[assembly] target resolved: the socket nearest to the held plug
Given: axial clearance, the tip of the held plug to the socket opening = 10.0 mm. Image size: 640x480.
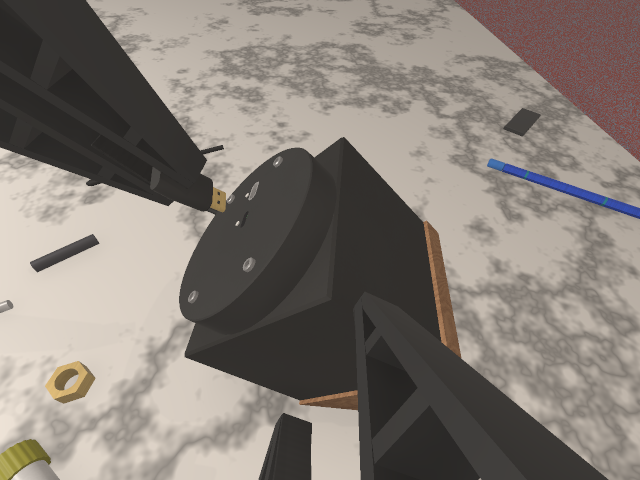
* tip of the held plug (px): (224, 202)
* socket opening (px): (244, 219)
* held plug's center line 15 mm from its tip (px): (186, 186)
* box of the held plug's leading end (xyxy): [221, 192, 226, 212]
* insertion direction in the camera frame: [0.67, 0.52, 0.53]
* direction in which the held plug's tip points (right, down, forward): [0.60, 0.26, 0.76]
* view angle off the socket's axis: 71.3°
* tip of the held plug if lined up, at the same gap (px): (222, 204)
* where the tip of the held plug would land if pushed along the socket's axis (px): (245, 217)
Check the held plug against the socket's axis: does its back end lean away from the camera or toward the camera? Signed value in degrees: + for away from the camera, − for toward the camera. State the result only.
-17.1
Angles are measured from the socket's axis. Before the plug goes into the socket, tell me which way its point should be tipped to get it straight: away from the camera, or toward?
Toward
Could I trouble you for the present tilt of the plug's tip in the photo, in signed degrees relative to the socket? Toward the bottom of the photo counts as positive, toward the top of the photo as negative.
-10.7°
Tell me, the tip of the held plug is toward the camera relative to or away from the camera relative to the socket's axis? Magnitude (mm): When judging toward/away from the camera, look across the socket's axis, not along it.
0 mm
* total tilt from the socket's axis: 20.1°
